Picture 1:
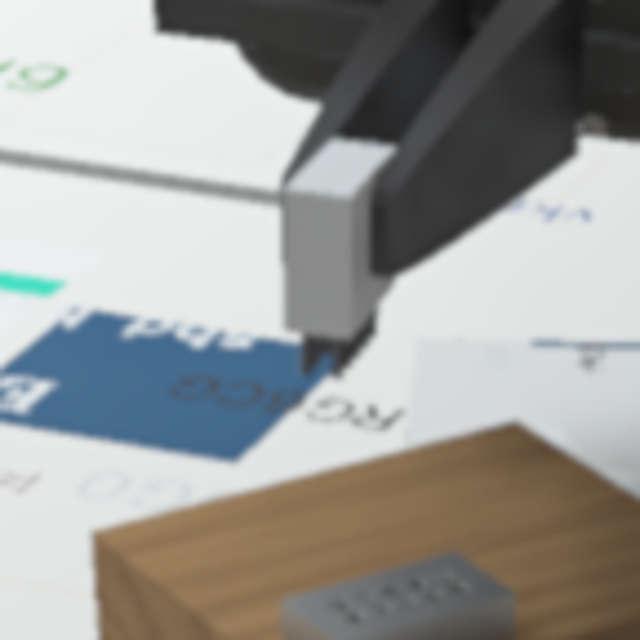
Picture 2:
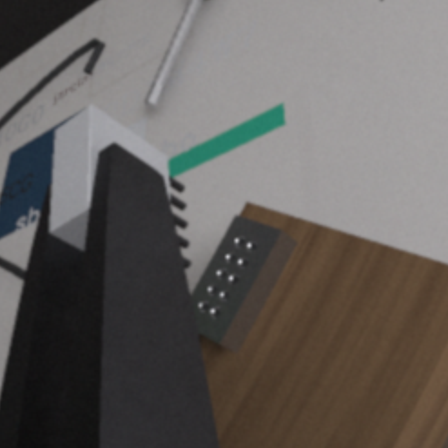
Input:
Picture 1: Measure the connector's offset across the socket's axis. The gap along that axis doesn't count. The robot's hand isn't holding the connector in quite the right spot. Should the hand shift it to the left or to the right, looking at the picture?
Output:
It should shift it to the right.
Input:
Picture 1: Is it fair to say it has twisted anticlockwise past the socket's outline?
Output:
Yes
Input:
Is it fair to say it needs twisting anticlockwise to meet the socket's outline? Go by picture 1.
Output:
No
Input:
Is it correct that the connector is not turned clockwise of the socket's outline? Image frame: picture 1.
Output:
Yes
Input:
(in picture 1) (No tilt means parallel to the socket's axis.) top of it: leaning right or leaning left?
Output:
right
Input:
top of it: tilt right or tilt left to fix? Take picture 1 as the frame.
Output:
left
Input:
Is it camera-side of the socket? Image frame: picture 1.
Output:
No.
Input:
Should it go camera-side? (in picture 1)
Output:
Yes.
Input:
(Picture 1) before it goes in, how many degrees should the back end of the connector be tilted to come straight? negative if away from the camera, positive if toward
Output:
+2°
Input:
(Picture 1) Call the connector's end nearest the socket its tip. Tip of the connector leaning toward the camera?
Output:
Yes
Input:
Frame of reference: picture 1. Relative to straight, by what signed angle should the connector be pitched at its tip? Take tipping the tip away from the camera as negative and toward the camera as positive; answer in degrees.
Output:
-2°
